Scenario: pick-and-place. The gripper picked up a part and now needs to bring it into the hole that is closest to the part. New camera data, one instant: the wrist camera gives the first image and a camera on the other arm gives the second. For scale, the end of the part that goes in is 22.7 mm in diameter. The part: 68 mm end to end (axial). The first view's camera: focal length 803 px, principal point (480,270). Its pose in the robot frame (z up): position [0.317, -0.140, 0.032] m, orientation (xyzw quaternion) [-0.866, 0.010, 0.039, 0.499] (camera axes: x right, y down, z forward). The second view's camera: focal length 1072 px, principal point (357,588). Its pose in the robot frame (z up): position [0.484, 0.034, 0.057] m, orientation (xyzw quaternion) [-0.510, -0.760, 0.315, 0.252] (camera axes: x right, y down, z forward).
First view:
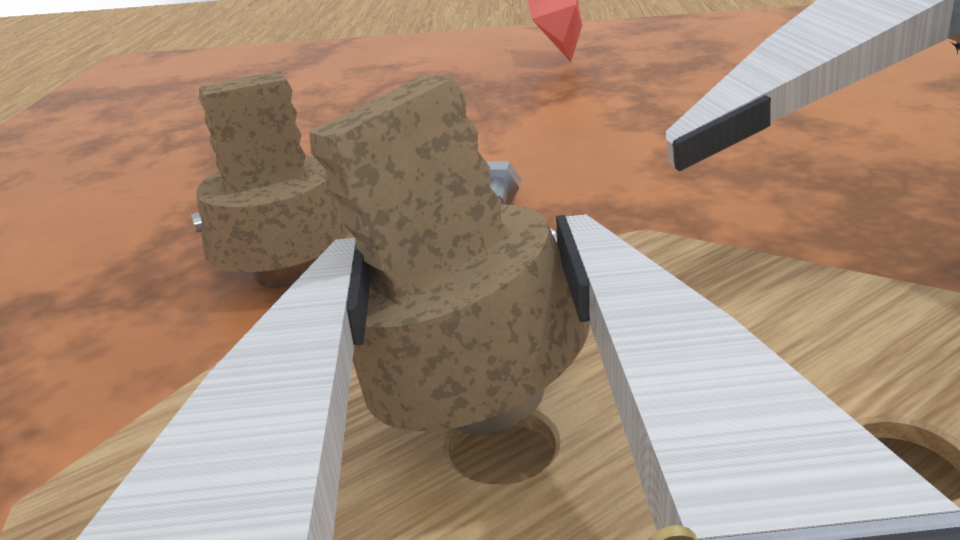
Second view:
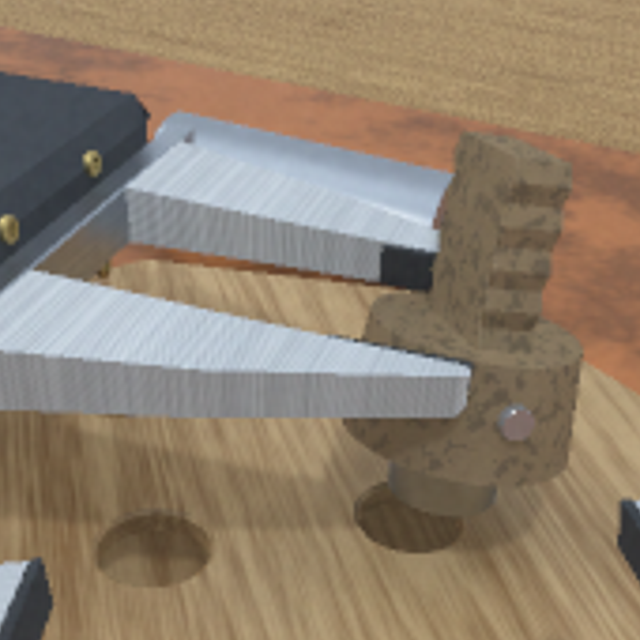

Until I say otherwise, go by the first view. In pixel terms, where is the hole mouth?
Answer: (501,441)

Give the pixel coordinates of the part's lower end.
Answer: (495,399)

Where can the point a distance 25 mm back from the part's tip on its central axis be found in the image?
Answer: (458,304)

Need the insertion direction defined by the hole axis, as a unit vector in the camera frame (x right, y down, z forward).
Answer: [0.08, 0.86, 0.50]

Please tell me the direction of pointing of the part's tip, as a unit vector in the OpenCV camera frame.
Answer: [0.30, 0.84, 0.46]

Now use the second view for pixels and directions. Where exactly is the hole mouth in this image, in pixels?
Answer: (411,515)

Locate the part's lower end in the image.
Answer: (440,492)

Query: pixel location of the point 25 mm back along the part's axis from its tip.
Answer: (465,378)

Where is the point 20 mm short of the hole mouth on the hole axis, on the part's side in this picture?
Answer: (420,437)

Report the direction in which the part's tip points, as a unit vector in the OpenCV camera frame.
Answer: [-0.16, 0.85, 0.50]

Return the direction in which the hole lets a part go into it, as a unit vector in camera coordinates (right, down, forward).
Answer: [-0.06, 0.74, 0.67]

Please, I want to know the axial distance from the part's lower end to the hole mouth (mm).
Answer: 7.1

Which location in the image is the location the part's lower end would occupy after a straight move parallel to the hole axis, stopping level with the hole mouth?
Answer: (436,519)

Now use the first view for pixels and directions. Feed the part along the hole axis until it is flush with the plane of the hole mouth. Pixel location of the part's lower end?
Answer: (497,425)

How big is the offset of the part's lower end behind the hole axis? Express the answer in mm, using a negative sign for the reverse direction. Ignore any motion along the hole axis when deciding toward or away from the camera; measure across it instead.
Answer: 5.4

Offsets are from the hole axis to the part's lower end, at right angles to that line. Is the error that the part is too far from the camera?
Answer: Yes

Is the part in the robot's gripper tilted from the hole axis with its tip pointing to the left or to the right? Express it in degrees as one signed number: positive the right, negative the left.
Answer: 13.0

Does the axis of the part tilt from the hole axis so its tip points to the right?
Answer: Yes

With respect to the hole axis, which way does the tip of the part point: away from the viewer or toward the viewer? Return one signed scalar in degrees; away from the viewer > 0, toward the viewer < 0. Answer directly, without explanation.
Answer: -1.8

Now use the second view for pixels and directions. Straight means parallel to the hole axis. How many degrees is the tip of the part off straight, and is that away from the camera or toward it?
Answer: 12.5°, toward the camera
